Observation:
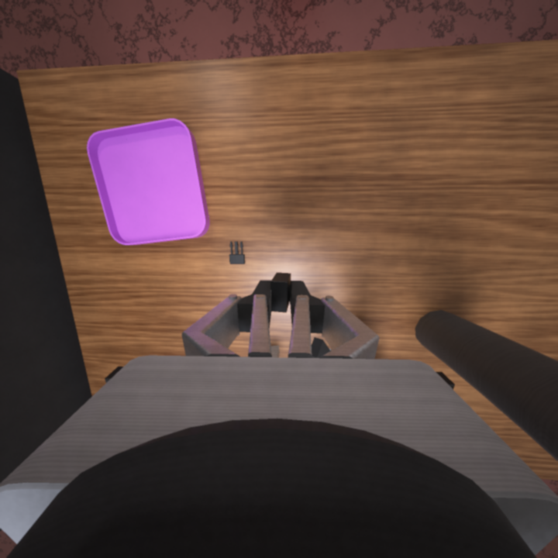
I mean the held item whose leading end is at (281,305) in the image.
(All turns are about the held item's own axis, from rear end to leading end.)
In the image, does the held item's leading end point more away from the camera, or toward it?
Away
